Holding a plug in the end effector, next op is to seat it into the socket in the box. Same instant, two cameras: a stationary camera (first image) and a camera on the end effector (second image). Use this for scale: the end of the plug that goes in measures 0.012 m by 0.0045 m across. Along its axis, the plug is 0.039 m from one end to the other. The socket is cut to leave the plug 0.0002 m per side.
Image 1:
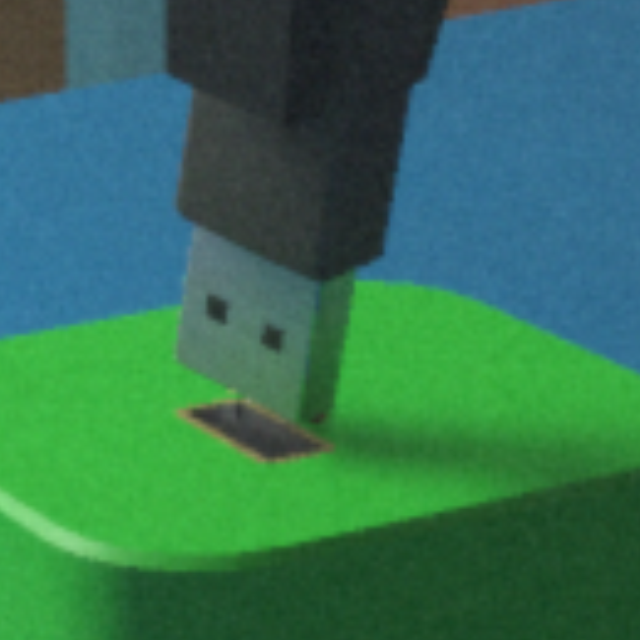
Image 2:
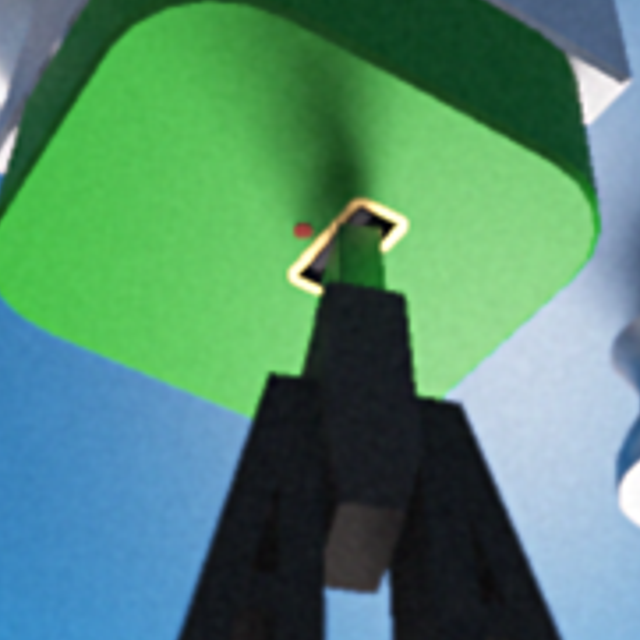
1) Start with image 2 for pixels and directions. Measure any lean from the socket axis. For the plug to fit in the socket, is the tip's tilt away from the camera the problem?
Yes

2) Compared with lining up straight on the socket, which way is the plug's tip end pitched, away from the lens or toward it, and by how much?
Away from the lens, 12°

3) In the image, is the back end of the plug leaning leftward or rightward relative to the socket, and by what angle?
Rightward, 3°

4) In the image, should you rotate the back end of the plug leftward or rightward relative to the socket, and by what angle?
Leftward, 3°
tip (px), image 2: (346,274)
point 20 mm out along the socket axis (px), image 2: (341,402)
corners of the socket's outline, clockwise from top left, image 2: (360,203), (401,223), (334,294), (294,276)
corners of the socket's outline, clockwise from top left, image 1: (182,412), (239,401), (326,449), (268,461)
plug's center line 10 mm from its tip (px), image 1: (272,262)
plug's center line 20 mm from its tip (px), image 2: (352,399)
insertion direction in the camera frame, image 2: [0.02, -0.72, 0.70]
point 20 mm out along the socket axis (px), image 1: (248,166)
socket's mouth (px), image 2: (346,250)
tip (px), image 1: (252,385)

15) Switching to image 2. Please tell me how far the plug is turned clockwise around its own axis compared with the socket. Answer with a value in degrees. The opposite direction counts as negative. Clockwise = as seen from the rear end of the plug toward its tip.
-21

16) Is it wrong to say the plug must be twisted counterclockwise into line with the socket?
Yes

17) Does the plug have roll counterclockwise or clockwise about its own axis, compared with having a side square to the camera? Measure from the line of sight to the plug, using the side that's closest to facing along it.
clockwise
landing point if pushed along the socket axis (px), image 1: (253,430)
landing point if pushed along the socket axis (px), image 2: (347,250)
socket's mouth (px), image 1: (253,430)
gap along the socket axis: 3.4 mm
